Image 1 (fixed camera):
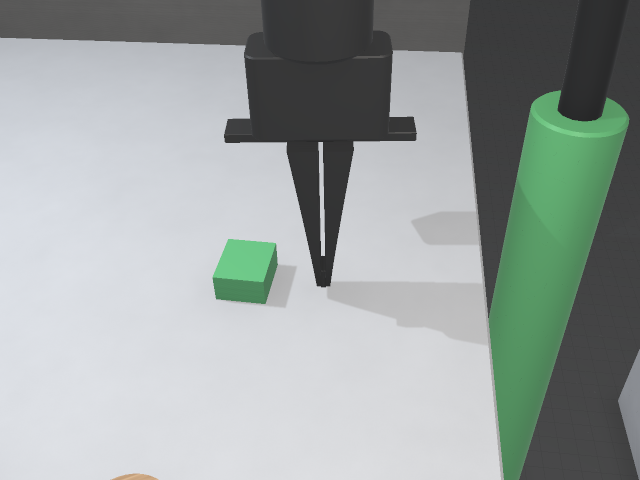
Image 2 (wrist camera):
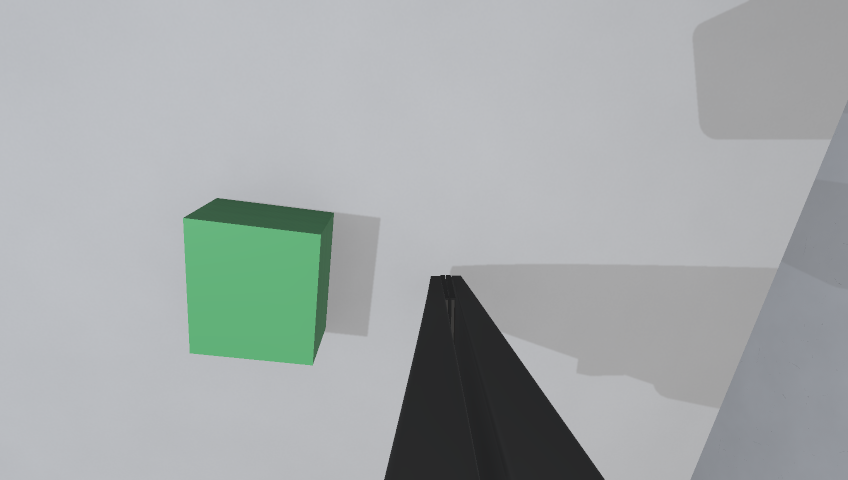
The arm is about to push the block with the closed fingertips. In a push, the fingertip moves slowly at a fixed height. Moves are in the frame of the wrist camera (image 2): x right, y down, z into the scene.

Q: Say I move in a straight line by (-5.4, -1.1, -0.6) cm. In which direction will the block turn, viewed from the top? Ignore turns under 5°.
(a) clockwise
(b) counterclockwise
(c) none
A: b
